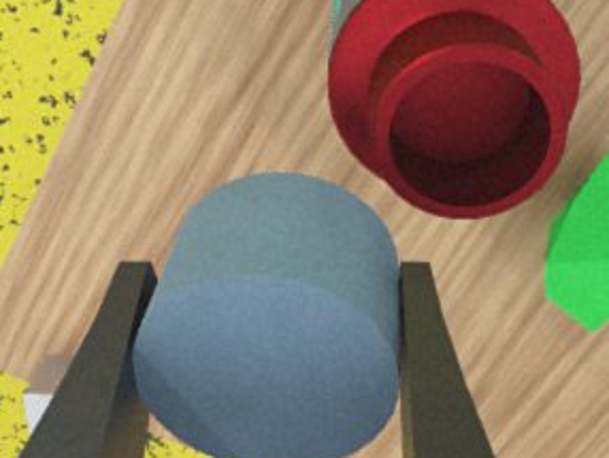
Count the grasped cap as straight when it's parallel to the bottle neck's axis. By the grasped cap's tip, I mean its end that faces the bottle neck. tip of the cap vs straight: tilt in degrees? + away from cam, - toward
-4°

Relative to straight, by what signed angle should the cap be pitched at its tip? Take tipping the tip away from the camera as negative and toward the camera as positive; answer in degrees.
-4°

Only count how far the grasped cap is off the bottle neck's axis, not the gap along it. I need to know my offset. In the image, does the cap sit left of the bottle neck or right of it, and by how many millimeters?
Left of it, 28.3 mm

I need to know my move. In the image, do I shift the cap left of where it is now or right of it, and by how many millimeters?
Right of it, 28.3 mm

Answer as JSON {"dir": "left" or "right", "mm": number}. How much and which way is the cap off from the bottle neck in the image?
{"dir": "left", "mm": 28.3}

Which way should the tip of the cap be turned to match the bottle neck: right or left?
Left

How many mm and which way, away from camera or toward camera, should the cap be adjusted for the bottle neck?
18.3 mm toward the camera.

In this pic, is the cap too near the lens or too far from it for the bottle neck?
Too far
